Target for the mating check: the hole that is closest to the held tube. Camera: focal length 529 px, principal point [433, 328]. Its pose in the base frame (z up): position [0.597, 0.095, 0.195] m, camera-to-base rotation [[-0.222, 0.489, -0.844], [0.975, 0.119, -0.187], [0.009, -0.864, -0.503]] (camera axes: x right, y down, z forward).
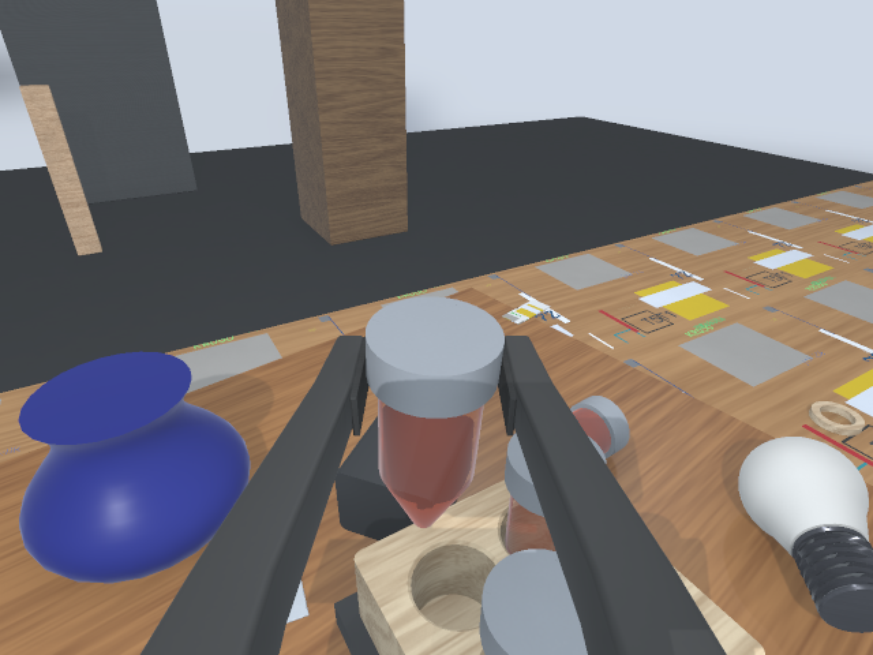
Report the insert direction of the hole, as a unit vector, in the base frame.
[0.00, 0.00, -1.00]
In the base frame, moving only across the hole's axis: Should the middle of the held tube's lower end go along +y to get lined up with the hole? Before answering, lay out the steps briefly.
Move right ≈ 10.6 mm, along [-0.19, 0.98, 0.00]
Move farther from the camera ≈ 0.5 mm, along [-0.98, -0.19, 0.00]
y: 10.6 × 0.98 + 0.5 × -0.19 = 10.3 mm
Answer: yes
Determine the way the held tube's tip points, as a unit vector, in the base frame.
[-0.06, -0.05, -1.00]
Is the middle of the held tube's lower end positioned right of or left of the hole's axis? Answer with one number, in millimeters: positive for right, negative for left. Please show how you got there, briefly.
Tip at [423, 518], hole at [457, 581]
Gap along the axis ≈ 29.3 mm
Pushed straight in, it lands at [423, 582]
Its miss has a component of 33.7 px left
Scale that way ≈ 3.17 px/mm
Offset = 33.7 / 3.17 = 10.6 mm
Answer: -10.6
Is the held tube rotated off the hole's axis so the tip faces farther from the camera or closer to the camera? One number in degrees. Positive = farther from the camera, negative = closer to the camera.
4
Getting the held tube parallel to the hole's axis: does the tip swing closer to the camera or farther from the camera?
closer
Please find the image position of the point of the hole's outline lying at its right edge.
[503, 583]
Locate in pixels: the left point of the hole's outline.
[410, 580]
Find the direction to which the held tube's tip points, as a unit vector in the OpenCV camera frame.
[-0.05, 0.83, 0.56]
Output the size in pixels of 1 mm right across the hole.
3.2
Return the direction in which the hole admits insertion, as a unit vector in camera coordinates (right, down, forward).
[-0.01, 0.86, 0.50]
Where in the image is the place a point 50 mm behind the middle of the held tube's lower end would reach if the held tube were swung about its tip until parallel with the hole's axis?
[423, 375]
